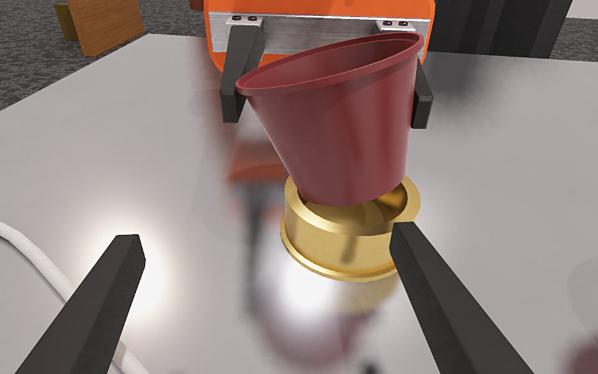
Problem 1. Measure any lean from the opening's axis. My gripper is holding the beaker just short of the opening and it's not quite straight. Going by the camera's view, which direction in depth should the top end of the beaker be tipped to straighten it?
Toward the camera
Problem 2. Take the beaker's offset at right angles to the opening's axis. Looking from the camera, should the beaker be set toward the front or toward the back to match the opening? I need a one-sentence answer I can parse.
It should be set toward the back.
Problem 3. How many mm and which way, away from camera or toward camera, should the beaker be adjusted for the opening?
1.6 mm away from the camera.
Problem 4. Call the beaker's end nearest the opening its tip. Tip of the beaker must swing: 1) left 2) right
1
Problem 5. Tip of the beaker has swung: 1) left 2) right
2
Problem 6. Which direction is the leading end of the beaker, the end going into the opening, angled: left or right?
right
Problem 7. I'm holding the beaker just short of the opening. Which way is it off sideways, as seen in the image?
Left.
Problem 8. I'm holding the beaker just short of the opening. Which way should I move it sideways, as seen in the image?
Right.
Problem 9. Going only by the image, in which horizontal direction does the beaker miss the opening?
Leftward
